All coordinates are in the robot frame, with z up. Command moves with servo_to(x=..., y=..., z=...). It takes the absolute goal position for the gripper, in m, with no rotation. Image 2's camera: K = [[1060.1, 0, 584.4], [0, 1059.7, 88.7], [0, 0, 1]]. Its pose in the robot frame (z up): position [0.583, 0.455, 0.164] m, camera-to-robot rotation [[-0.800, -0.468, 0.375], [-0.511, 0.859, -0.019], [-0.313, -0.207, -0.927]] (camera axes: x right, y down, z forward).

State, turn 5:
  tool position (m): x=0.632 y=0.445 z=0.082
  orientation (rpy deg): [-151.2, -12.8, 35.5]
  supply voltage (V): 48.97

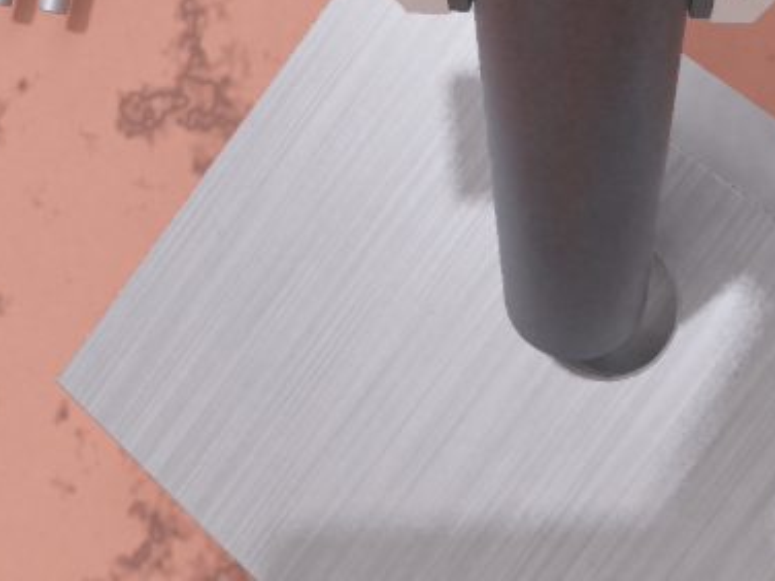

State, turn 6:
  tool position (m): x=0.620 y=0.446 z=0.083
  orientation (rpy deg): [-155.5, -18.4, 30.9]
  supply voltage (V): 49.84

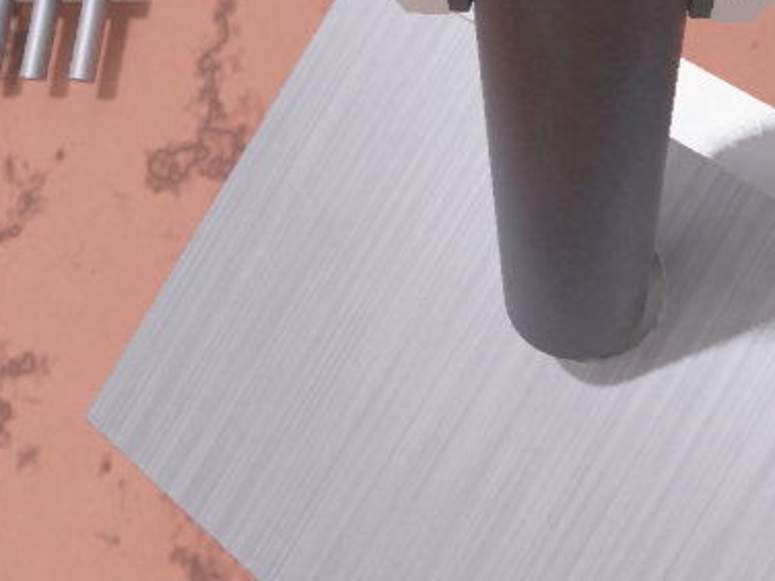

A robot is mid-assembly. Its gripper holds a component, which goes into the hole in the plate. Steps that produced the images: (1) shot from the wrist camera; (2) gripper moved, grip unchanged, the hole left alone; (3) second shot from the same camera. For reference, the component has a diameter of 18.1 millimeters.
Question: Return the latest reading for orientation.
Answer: [-155.5, -18.4, 30.9]
